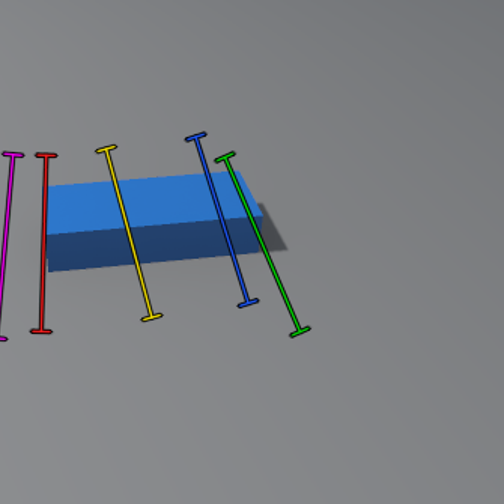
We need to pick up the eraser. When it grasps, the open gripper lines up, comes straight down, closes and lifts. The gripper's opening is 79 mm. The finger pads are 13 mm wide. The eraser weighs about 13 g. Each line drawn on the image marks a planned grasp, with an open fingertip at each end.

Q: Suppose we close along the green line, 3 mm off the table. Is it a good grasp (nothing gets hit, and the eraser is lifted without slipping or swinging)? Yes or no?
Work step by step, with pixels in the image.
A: Open fingertips: (224, 157) and (300, 331)
Way in: clear.
The fingers overlap it by 9 mm from their tips.
Width at the pads: 22 mm
Once gripped, the pads press on it head-on.
Weight: about 13 g
Center of mass: (147, 219), 27 mm horizontally from the middle of where it's gripped
The pads can hold that.
Answer: Yes
